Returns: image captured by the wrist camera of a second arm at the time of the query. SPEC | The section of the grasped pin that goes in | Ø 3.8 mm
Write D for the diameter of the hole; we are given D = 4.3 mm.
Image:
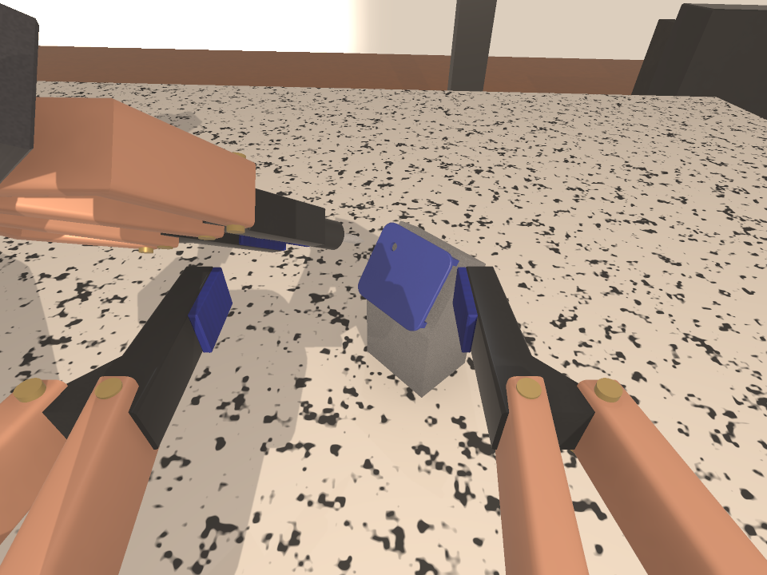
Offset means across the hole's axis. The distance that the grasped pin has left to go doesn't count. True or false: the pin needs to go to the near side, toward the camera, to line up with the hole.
True
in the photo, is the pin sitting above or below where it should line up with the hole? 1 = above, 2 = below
2
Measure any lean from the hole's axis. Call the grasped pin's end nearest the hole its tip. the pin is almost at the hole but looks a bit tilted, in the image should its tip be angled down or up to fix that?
its tip should be angled down.
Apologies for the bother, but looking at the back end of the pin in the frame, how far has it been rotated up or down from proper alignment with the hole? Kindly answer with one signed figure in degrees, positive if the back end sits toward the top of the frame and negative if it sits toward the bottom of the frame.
-2.4°
